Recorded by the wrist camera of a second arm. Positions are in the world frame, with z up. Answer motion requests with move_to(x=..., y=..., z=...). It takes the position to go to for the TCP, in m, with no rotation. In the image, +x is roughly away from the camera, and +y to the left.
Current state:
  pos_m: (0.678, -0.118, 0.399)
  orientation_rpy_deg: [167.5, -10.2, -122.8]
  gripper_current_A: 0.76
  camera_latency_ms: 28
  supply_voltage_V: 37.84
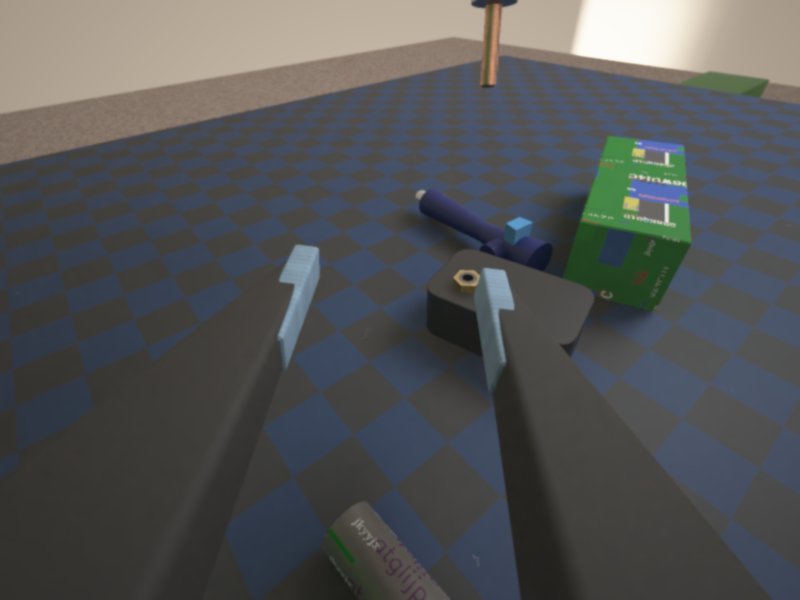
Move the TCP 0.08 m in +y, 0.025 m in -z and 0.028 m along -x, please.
move_to(x=0.650, y=-0.038, z=0.374)
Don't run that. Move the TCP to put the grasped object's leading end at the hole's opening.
move_to(x=0.679, y=-0.118, z=0.335)
